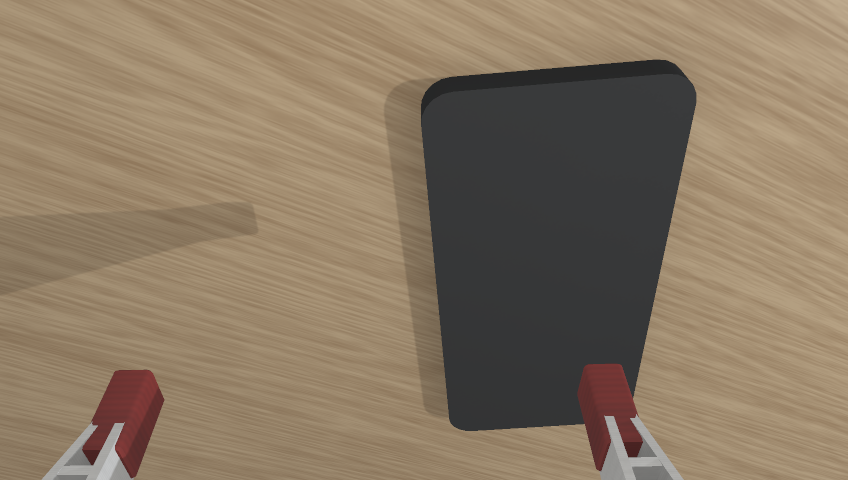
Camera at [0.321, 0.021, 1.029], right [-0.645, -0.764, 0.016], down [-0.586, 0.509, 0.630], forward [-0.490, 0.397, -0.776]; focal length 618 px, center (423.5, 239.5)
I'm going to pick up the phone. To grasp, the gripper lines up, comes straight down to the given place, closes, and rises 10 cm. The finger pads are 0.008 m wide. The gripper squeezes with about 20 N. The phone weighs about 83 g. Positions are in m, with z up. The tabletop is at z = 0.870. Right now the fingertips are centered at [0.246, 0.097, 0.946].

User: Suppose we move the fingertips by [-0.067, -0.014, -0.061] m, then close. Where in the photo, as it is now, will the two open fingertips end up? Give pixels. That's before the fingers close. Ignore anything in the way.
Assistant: [416, 313] and [683, 309]

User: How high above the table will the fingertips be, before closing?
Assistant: 0.015 m

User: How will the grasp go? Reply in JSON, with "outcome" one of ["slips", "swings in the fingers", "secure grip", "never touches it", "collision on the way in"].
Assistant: {"outcome": "never touches it"}

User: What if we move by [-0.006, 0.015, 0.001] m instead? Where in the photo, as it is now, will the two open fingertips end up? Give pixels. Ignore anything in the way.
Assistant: [142, 429] and [537, 423]

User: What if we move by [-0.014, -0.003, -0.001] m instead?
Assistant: [225, 406] and [626, 401]

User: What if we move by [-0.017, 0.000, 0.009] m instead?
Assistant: [215, 456] and [630, 450]

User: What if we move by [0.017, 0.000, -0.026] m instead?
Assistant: [130, 258] and [517, 254]
